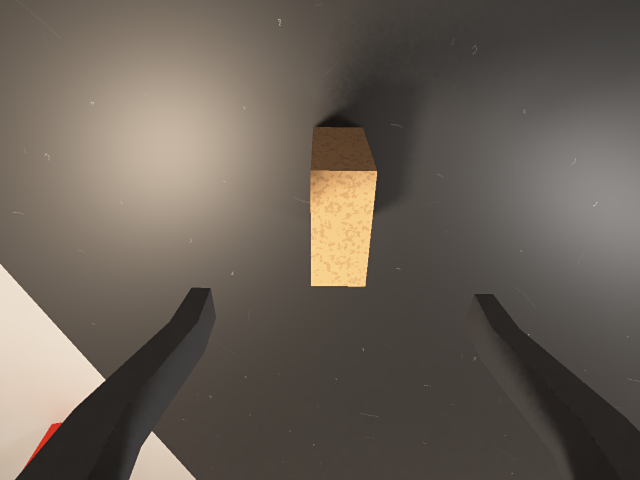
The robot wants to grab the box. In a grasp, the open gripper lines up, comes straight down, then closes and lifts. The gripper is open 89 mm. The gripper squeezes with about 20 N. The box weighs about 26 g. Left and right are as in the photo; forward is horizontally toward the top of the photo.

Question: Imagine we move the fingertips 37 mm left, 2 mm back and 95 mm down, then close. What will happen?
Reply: A finger hits the box on the way in.

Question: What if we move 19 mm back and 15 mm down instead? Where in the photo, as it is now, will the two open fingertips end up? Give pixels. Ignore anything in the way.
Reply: (230, 313) and (446, 317)

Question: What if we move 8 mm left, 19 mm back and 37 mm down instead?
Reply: (222, 278) and (414, 282)

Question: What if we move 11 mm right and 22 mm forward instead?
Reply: (237, 252) and (519, 258)
